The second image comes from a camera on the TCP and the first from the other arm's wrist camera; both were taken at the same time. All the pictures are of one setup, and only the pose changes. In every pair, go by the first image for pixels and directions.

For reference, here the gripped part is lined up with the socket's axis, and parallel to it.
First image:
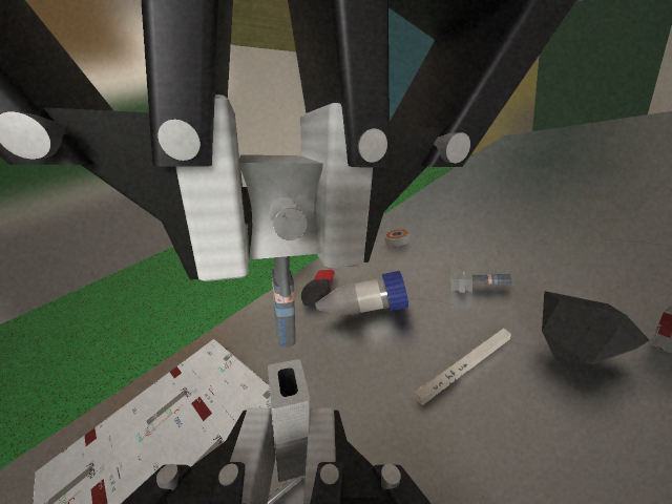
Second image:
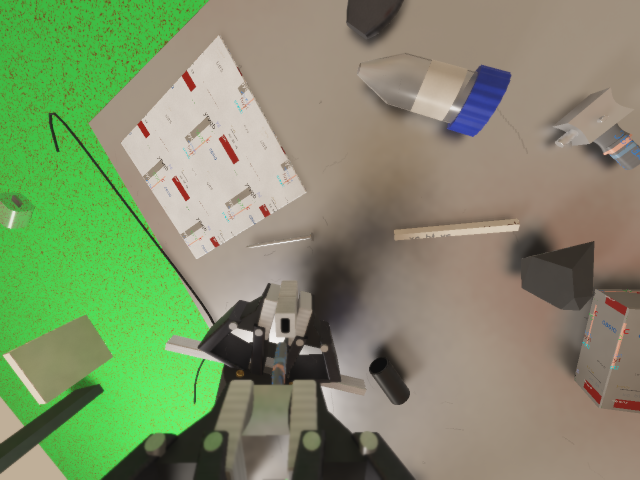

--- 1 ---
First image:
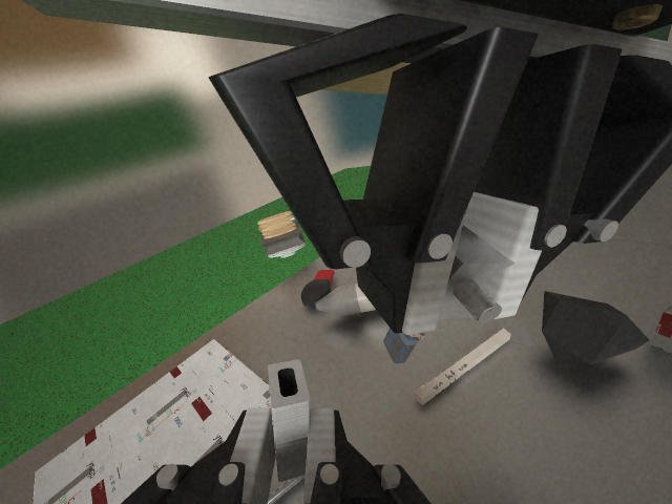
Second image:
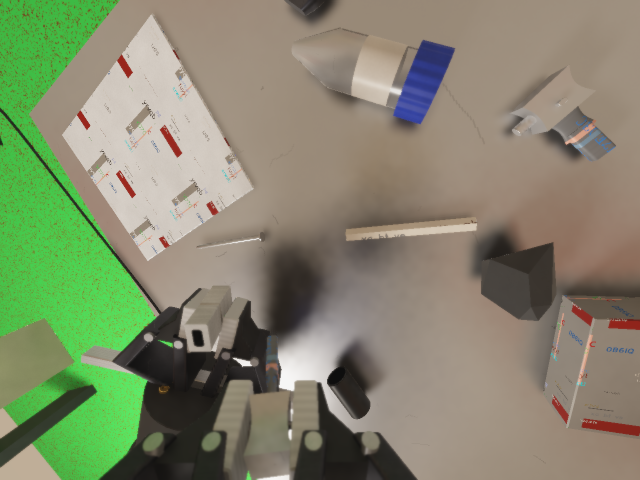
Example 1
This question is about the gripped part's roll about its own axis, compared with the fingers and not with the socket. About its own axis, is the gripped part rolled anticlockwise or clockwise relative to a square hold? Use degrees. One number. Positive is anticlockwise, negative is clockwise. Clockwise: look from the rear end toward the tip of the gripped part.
-1

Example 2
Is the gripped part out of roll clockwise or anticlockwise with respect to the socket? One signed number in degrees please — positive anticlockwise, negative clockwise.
0
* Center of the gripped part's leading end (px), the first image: (393, 351)

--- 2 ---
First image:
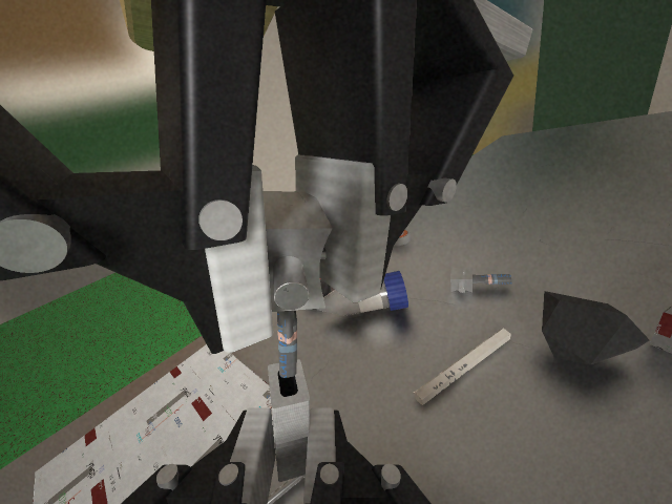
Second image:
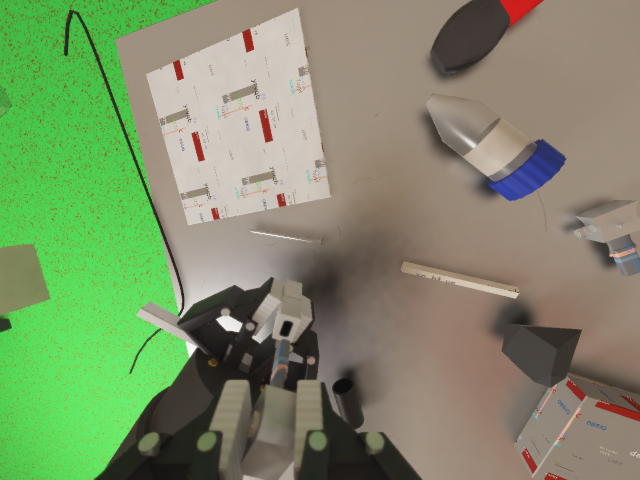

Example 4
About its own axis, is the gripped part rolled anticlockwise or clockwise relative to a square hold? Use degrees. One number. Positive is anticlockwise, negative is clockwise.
-23

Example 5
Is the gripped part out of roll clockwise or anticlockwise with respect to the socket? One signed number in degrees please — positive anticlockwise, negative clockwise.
-5
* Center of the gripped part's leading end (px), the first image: (287, 362)

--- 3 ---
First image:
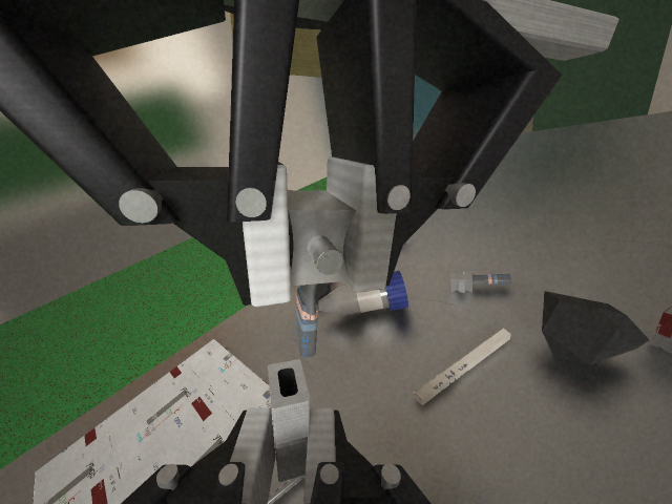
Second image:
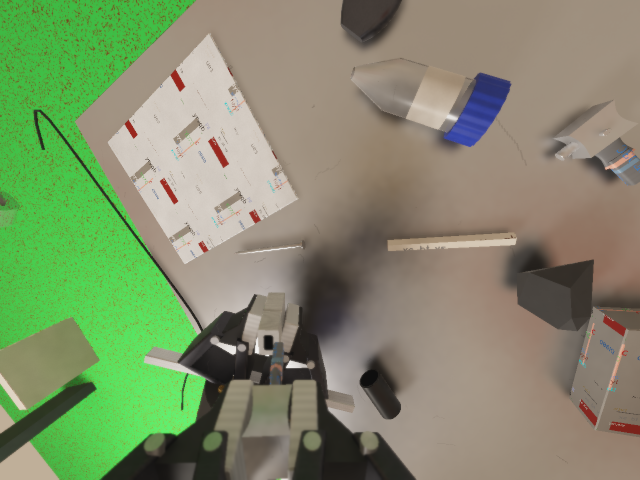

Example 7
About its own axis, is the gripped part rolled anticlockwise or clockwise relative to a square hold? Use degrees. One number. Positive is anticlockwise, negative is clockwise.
0

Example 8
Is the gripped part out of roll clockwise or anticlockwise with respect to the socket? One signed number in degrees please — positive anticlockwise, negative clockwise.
1
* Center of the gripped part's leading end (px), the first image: (305, 346)
